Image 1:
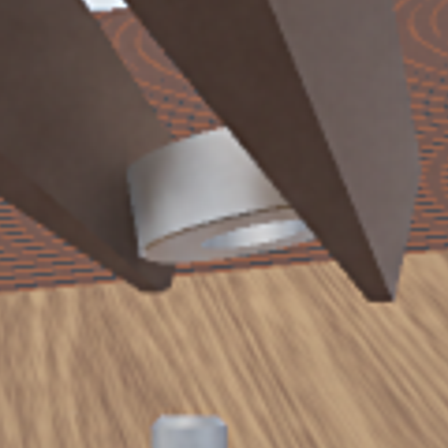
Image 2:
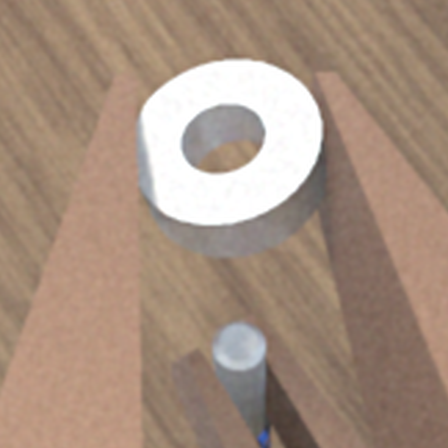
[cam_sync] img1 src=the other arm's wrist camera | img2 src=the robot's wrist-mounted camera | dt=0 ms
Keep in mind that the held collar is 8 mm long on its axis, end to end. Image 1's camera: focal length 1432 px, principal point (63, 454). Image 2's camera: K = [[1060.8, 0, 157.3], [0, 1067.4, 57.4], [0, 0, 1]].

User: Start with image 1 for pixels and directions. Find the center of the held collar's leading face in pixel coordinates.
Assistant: (256, 235)
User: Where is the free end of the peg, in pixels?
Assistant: (189, 416)
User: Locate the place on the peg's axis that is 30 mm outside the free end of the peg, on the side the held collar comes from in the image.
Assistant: (185, 61)
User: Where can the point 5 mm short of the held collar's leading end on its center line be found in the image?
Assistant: (246, 182)
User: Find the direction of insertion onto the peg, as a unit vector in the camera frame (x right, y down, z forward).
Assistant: [0.02, 1.00, 0.04]
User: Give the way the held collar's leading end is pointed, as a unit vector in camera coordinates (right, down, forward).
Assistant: [0.17, 0.98, -0.04]
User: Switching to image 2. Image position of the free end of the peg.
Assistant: (238, 341)
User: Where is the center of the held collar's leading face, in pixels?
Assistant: (236, 176)
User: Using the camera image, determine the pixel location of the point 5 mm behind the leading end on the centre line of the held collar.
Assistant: (227, 152)
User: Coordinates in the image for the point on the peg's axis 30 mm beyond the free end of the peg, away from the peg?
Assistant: (233, 203)
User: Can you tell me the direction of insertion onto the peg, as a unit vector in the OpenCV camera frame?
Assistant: [0.07, 0.66, 0.75]
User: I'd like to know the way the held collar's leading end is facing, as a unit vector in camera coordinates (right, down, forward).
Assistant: [0.25, 0.63, 0.73]
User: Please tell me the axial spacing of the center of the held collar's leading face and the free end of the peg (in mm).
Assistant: 16.4
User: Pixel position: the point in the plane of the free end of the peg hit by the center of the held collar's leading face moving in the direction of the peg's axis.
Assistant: (238, 249)
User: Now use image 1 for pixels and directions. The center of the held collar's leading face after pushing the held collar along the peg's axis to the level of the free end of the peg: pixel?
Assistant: (257, 412)
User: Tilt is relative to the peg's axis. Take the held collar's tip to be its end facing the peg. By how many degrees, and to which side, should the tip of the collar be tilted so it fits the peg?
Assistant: 9° to the left
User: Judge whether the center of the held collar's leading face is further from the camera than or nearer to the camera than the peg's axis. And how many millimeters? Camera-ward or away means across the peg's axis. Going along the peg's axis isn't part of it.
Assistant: 11.2 mm further
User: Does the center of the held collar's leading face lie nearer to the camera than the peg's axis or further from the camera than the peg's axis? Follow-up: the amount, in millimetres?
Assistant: 11.2 mm further
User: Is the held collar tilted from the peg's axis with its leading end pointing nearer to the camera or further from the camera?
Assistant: nearer
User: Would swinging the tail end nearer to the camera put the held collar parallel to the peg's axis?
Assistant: yes
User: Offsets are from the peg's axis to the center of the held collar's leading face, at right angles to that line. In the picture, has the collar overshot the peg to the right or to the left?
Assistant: It has overshot to the right.
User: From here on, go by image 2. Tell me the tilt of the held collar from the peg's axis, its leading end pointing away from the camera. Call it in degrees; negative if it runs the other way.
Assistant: +1
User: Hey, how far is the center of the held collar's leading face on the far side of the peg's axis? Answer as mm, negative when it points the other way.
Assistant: +12.7
